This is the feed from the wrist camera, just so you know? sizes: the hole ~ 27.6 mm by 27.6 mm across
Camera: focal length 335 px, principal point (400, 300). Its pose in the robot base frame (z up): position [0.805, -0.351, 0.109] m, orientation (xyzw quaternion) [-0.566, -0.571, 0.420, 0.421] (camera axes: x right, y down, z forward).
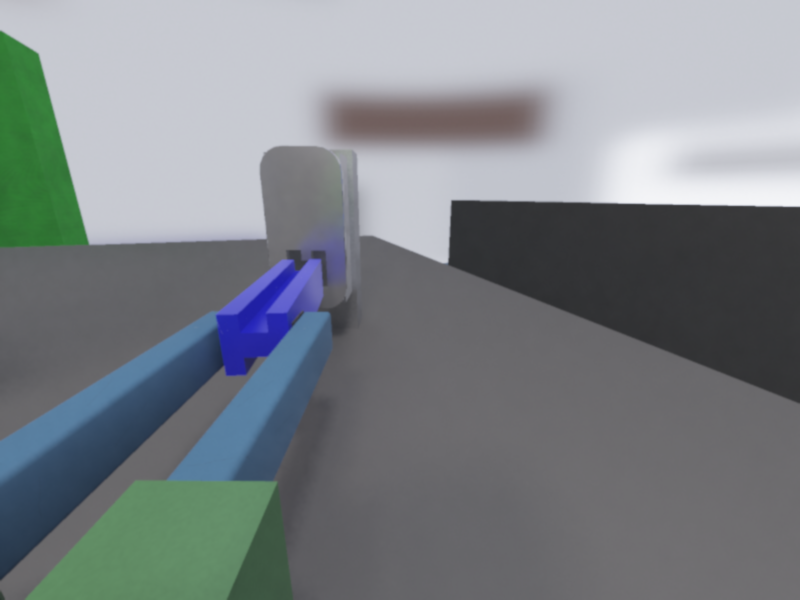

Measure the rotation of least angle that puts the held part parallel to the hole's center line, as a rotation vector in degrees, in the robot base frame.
[0, 0, -6]
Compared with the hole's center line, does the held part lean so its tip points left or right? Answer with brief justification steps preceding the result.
Tip at (303, 278)
50 mm back along its center line: (287, 300)
If it were straight, that would be at (276, 300)
The difference has a component of 10.6 px right
At about 1.91 px/mm, that's 10.6 / 1.91 = 5.5 mm
Its back end leans asin(5.5 / 50) = 6° that way, so its tip points left
Final answer: Left
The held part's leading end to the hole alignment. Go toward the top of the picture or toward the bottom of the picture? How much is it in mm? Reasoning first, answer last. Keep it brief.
Tip at (303, 278), hole at (307, 269)
Gap along the axis ≈ 16.9 mm
Pushed straight in, it lands at (309, 272)
Its miss has a component of 3.0 px toward the bottom of the picture
Scale that way ≈ 1.38 px/mm
Offset = 3.0 / 1.38 = 2.2 mm
Final answer: 2.2 mm up
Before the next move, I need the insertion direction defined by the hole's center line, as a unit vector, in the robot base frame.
[-1.00, 0.00, 0.00]
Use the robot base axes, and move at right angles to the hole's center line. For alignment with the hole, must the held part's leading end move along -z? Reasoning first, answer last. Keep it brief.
Move right ≈ -1.7 mm, along [0.00, 1.00, 0.01]
Move toward the bottom of the picture ≈ -2.2 mm, along [0.00, 0.01, -1.00]
z: -1.7 × 0.01 + -2.2 × -1.0 = 2.2 mm
Final answer: No
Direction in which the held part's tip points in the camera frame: [-0.11, -0.30, 0.95]
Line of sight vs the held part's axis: 17°
